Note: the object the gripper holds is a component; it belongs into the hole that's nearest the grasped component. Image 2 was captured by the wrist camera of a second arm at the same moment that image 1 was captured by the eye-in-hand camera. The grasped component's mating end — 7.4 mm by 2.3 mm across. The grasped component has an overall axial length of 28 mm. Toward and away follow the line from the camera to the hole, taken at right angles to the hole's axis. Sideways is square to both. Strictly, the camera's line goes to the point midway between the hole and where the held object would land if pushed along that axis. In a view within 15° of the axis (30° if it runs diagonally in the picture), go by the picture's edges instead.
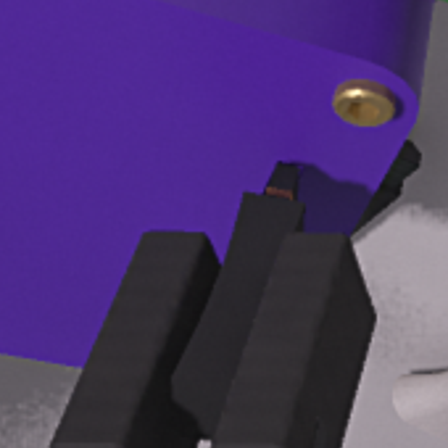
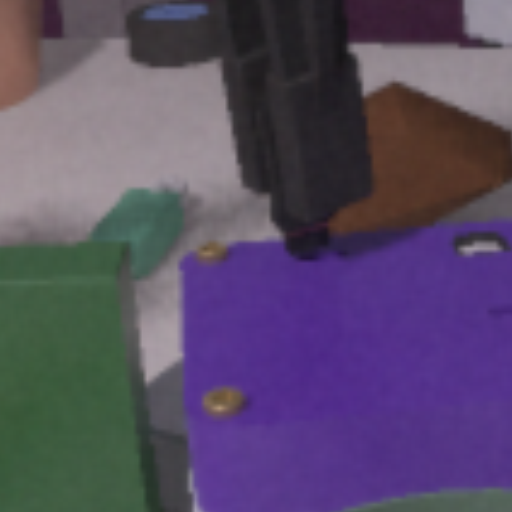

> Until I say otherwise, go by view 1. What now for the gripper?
Tilt the component's tail end 6° right and 7° to the far side, pivoting on its tip. Turn it 13° clockwise, as seen from its tail end. Move the component 1 mm left and 2 mm to the far side. Then guide it straight in.

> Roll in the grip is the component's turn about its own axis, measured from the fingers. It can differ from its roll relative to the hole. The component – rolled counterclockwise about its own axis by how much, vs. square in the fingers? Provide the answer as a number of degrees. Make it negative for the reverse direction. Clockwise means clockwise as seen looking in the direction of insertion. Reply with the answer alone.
-16

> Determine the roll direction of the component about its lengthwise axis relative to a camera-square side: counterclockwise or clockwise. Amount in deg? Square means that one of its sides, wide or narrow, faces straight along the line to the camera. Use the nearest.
counterclockwise, 10°
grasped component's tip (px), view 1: [287, 187]
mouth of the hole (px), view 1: [282, 183]
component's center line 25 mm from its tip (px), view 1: [215, 389]
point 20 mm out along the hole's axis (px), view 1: [247, 354]
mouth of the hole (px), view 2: [321, 256]
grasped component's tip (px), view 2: [308, 247]
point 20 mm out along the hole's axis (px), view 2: [315, 143]
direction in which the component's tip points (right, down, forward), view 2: [0.09, 0.87, 0.49]
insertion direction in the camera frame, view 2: [0.01, 0.93, 0.37]
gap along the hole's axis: 2 mm
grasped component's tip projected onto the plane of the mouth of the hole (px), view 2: [308, 256]
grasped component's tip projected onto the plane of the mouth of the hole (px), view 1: [290, 174]

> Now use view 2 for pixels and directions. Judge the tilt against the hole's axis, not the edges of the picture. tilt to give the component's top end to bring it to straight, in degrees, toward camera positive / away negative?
-7°

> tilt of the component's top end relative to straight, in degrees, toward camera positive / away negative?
+7°

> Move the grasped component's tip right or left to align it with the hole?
right

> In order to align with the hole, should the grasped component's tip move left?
no
